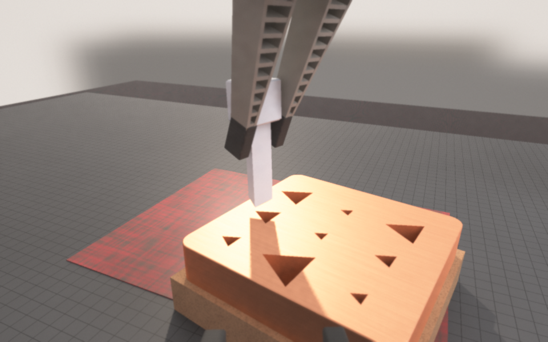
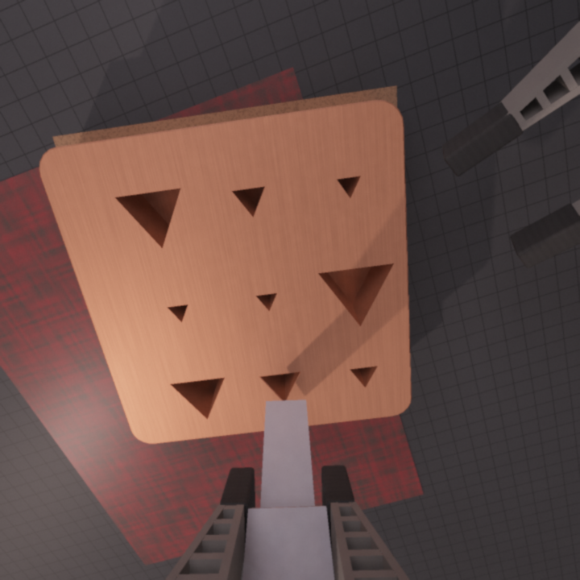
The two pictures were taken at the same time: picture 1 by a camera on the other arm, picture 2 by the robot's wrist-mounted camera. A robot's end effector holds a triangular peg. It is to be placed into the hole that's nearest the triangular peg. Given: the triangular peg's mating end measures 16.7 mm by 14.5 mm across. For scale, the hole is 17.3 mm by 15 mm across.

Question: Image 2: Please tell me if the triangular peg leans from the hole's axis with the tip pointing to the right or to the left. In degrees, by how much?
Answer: 0°
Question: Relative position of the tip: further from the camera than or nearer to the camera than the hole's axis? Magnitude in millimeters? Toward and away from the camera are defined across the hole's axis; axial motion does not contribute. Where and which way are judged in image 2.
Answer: 6.1 mm further
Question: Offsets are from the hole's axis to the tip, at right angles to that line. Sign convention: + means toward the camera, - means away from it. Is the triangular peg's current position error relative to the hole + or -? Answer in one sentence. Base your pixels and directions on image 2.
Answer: The error is -.
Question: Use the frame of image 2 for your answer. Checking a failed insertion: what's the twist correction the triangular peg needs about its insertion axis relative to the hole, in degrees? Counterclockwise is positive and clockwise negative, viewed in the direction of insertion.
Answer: 6°
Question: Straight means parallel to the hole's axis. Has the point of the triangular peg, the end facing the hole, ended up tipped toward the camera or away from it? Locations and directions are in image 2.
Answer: Toward the camera
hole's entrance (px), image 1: (267, 215)
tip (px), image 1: (258, 202)
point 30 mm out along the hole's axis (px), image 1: (267, 173)
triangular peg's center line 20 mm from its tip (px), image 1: (257, 174)
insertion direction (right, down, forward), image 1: [-0.01, 0.92, 0.39]
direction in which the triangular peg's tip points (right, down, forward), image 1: [0.02, 0.93, 0.37]
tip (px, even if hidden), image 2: (286, 408)
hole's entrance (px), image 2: (281, 384)
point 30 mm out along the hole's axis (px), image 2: (281, 432)
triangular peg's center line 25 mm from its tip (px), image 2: (287, 454)
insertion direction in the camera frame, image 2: [-0.01, -0.38, 0.92]
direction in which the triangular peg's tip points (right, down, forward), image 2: [-0.02, -0.42, 0.91]
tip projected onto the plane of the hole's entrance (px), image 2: (286, 395)
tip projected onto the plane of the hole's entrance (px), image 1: (258, 213)
